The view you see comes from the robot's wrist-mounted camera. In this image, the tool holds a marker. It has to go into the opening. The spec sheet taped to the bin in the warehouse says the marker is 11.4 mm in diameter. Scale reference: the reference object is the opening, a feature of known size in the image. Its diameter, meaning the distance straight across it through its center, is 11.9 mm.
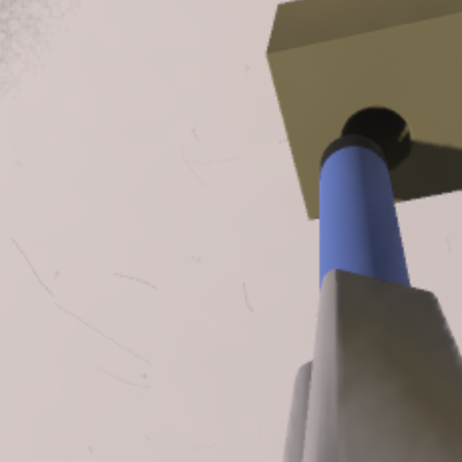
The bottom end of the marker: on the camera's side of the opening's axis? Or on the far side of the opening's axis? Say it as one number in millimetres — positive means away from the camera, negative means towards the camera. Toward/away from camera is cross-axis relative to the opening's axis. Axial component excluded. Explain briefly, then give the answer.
Leading end at (353, 165), opening at (376, 140)
Gap along the axis ≈ 1.9 mm
Pushed straight in, it lands at (353, 161)
Its miss has a component of 20.3 px away from the camera
Scale that way ≈ 5.38 px/mm
Offset = 20.3 / 5.38 = 3.8 mm
=> +3.8

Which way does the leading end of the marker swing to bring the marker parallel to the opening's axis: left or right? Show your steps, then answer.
Leading end at (353, 165)
30 mm back along its center line: (358, 222)
If it were straight, that would be at (353, 243)
The difference has a component of 6.1 px right
At about 6.81 px/mm, that's 6.1 / 6.81 = 0.9 mm
Its tail end leans asin(0.9 / 30) = 2° that way, so its leading end points left
=> Right

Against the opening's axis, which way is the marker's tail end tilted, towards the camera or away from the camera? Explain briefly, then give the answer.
Leading end at (353, 165)
30 mm back along its center line: (358, 222)
If it were straight, that would be at (353, 243)
The difference has a component of 20.1 px towards the camera
At about 6.12 px/mm, that's 20.1 / 6.12 = 3.3 mm
Its tail end leans asin(3.3 / 30) = 6° that way, so its leading end points away from the camera
=> Towards
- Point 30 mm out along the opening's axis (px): (380, 214)
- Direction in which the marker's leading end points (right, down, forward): [-0.01, -0.30, 0.95]
